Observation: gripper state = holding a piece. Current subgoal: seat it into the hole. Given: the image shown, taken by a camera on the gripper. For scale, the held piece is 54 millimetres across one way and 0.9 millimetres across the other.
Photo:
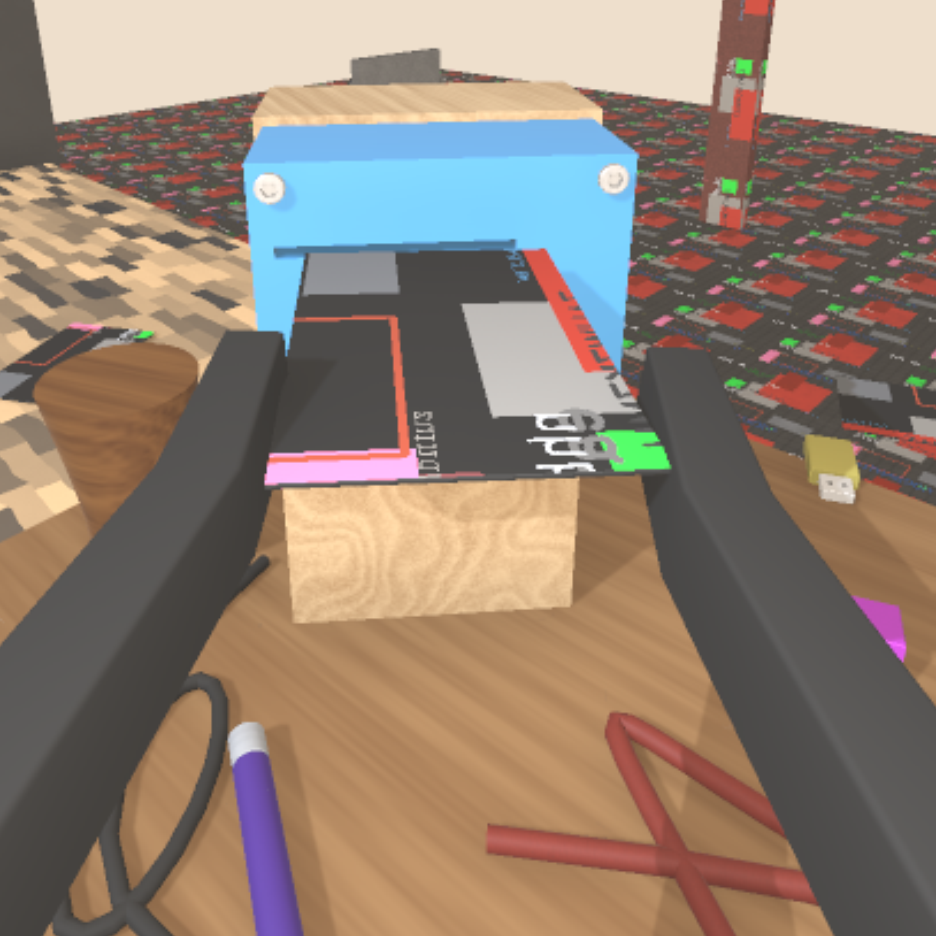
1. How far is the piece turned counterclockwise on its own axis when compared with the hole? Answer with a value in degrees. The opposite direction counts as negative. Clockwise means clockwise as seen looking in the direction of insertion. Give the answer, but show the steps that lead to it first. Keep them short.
Across its tip, its midline runs from (311, 254) to (539, 250)
Matched to the hole, that would run from (311, 256) to (539, 248)
So it's rolled about 1° clockwise
=> -1
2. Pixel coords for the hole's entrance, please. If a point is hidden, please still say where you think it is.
(396, 249)
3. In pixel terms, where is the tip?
(426, 252)
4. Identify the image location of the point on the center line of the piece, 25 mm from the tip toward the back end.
(435, 296)
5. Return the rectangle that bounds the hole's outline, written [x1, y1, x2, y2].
[273, 239, 516, 258]
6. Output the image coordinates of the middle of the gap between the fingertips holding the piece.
(462, 383)
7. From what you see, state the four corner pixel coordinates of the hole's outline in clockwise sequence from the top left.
(273, 247), (516, 239), (515, 250), (274, 258)
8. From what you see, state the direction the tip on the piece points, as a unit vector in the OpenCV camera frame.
[-0.08, -0.36, 0.93]
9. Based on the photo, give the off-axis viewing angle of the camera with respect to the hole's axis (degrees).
20
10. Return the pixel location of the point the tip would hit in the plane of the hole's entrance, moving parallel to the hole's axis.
(424, 243)
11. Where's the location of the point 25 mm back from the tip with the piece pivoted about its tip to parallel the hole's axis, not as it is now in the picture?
(435, 296)
